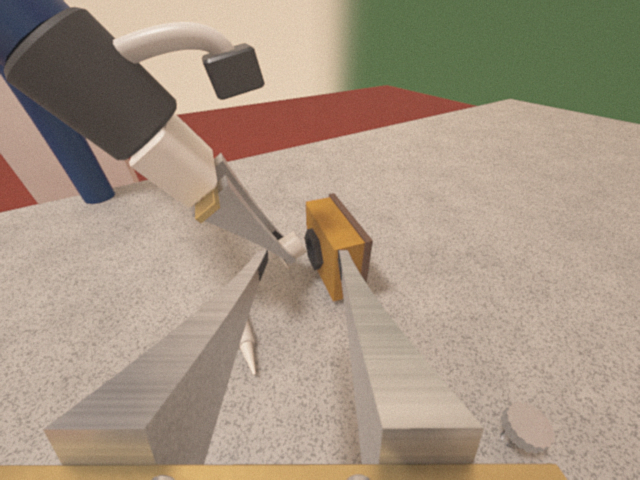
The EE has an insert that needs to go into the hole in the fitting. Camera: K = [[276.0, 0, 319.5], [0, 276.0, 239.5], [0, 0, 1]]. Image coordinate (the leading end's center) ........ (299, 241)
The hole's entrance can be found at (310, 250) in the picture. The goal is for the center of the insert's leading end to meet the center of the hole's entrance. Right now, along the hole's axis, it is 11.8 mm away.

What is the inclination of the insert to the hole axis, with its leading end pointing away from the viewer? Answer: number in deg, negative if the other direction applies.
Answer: -8.0
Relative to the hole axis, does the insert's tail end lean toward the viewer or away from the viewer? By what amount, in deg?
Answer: away, 8.0°
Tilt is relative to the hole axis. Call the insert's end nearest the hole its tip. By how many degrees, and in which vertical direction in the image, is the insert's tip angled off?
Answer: 19.8° up
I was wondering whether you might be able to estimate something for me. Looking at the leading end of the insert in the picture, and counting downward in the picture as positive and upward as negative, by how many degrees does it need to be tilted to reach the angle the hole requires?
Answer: +19.8°
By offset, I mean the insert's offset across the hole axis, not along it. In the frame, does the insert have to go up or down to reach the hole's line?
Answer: It has to go down in the frame.
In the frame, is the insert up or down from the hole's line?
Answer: It's up from the line in the frame.
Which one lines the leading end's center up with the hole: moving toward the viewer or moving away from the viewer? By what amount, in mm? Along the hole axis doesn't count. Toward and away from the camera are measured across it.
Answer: Hard to tell from this view: somewhere between 3 mm away and 25 mm away. I'd look again from closer, or from another side.
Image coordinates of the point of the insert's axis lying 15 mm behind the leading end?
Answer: (288, 249)
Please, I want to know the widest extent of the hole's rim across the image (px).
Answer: 25 px
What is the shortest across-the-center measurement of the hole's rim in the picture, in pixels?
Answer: 6 px
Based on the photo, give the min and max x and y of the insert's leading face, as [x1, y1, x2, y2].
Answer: [292, 231, 306, 252]
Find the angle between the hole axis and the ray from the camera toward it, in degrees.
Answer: 77.0°
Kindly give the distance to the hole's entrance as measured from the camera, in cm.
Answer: 32.6 cm
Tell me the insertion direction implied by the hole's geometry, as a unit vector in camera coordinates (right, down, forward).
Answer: [0.94, -0.22, 0.27]
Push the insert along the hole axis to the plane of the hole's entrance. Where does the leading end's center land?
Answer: (309, 239)
